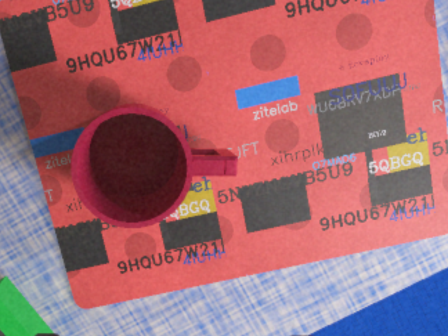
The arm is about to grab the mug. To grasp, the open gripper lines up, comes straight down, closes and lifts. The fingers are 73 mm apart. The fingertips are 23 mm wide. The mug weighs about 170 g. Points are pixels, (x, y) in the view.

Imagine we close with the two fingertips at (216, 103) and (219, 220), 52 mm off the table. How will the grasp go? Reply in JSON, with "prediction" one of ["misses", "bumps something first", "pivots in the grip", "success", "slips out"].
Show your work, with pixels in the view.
Way in: clear.
The fingers overlap it by 11 mm from their tips.
Width at the pads: 12 mm
Once gripped, the pads press on it head-on.
Weight: about 170 g
Center of mass: (142, 159), 48 mm horizontally from the middle of where it's gripped
The pads can hold that.
Answer: {"prediction": "success"}
